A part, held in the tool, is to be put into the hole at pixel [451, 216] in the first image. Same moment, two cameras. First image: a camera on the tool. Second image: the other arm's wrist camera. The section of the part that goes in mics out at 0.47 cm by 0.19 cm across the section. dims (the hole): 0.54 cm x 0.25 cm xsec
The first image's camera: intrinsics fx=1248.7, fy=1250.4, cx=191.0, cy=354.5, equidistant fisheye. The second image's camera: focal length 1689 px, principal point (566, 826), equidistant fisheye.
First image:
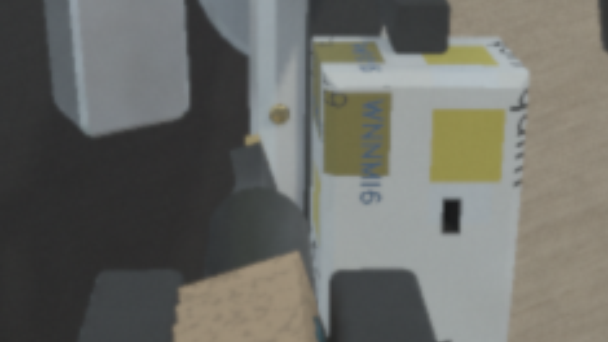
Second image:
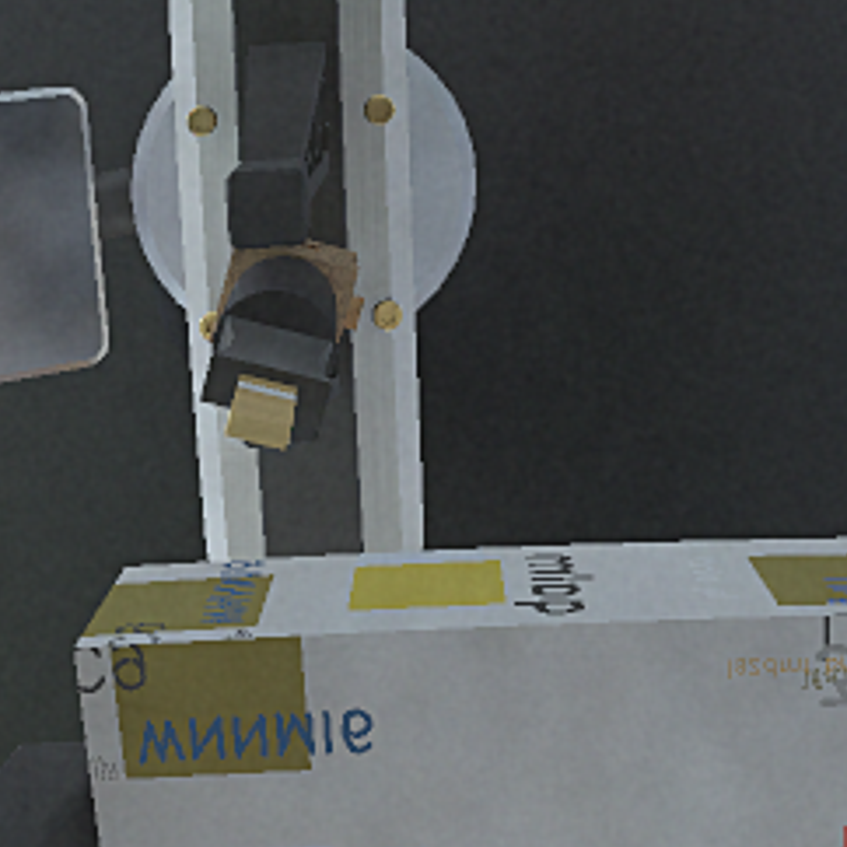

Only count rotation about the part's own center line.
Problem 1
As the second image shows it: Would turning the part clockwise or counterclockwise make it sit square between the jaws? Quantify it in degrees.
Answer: counterclockwise, 18 deg
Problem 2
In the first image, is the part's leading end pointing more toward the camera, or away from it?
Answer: away
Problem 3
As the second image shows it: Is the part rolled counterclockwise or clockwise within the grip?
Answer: clockwise
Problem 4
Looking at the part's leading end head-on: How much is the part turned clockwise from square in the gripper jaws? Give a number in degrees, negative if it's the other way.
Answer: +18
